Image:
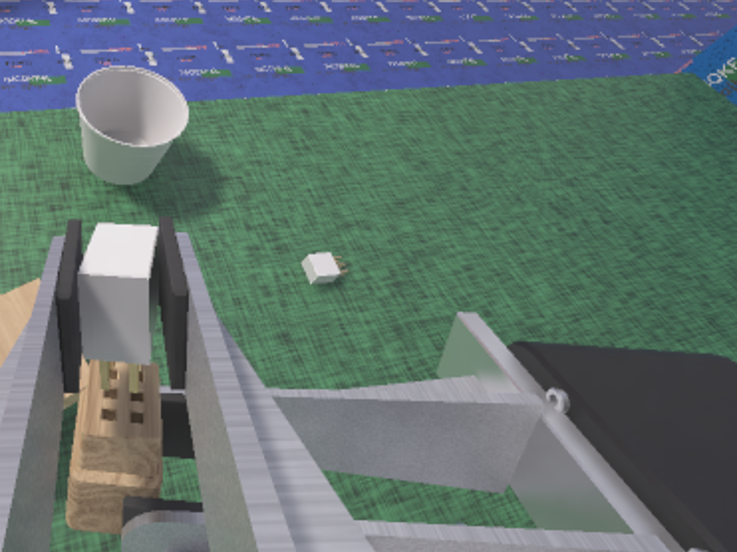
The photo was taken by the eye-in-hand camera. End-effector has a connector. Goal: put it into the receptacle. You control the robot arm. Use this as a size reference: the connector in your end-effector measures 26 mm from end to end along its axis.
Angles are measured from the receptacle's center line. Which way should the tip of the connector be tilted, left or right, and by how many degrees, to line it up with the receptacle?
Left, 7 degrees
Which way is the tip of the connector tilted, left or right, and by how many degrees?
Right, 7 degrees
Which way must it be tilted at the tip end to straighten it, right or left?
left
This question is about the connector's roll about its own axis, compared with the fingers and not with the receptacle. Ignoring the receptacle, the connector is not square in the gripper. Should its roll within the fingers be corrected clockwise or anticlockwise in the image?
Anticlockwise
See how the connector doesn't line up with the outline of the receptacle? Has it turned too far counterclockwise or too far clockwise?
clockwise
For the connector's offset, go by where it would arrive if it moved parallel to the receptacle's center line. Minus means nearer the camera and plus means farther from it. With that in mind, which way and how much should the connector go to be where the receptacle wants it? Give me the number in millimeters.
+1.5 mm
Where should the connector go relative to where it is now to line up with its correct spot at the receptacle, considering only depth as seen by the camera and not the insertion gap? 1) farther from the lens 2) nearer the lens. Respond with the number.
1
